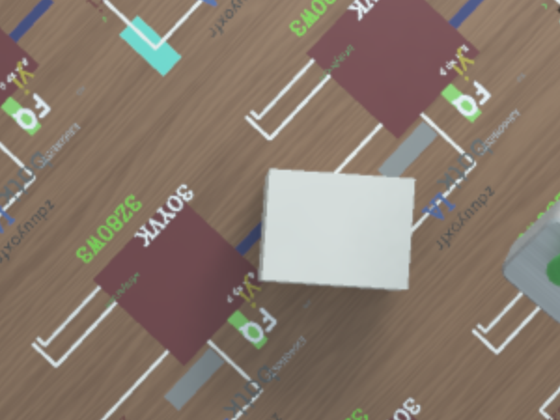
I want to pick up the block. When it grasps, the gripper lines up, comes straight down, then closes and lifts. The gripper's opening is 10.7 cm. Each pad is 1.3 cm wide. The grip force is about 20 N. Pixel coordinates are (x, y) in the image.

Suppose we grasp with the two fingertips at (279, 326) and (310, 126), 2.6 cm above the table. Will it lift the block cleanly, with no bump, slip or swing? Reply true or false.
true
